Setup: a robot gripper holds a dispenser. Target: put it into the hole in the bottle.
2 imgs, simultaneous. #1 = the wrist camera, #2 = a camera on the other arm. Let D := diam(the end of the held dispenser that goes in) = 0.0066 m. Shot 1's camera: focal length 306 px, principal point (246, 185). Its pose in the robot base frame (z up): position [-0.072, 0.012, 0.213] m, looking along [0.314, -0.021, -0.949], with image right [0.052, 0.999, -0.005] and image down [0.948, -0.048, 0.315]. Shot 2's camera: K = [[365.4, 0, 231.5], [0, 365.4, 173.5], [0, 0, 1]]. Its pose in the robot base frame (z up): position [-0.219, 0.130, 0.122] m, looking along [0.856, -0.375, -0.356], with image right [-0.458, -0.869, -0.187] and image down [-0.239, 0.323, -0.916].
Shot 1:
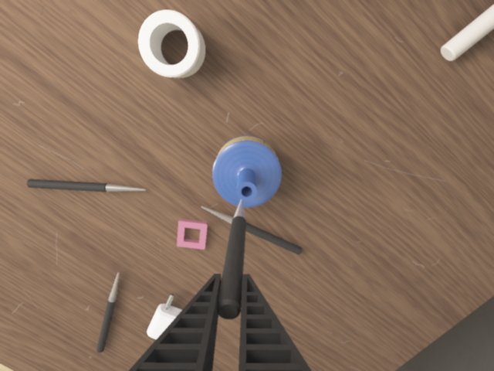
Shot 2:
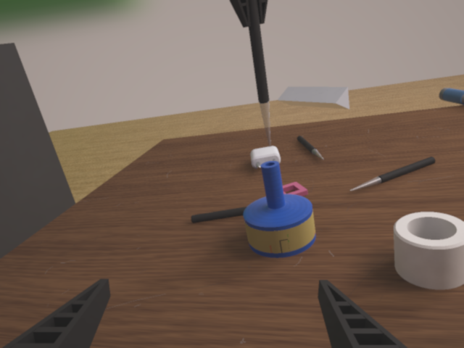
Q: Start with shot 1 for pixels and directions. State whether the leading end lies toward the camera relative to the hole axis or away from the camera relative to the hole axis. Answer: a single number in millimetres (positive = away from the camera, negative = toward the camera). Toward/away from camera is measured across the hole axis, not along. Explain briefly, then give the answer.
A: Shot 1: leading end at (241, 200), hole at (246, 191)
Shot 2: leading end at (269, 146), hole at (269, 164)
Let g be the gap along the axis, d the offset away from shot 1's camera, and s the offset to the right in shot 1
s ≈ -2.8 mm
In shot 1 it looks 5.1 mm out along the axis: 0.33 g + 0.94 d + 0.02 s = 5.1
In shot 2 it looks 12.1 mm out along the axis: 0.94 g + 0.32 d - 0.15 s = 12.1
Solving: g = 12.0 mm, d = 1.3 mm
=> 1.3
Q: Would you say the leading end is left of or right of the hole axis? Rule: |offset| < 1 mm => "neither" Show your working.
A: Leading end at (241, 200), hole at (246, 191)
Gap along the axis ≈ 12.0 mm
Pushed straight in, it lands at (242, 193)
Its miss has a component of 4.5 px left
Scale that way ≈ 1.59 px/mm
Offset = 4.5 / 1.59 = 2.8 mm
=> left
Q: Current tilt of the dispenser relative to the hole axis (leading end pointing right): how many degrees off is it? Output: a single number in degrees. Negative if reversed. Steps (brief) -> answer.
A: Leading end at (241, 200)
50 mm back along its center line: (237, 239)
If it were straight, that would be at (239, 241)
The difference has a component of 2.3 px left
At about 2.28 px/mm, that's 2.3 / 2.28 = 1.0 mm
Its tail end leans asin(1.0 / 50) = 1° that way, so its leading end points right
=> 1
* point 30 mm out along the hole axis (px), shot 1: (246, 210)
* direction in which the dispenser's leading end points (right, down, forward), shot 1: [0.02, -0.29, 0.96]
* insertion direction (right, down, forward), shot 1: [0.01, -0.31, 0.95]
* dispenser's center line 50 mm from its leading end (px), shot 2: (260, 74)
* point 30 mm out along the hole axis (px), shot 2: (263, 123)
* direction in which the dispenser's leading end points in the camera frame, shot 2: [0.16, 0.92, 0.37]
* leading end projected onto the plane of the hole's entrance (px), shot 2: (272, 162)
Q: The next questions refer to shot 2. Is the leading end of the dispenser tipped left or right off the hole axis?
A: left
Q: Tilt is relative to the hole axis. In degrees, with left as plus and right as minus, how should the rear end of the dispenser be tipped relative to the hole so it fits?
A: +2°
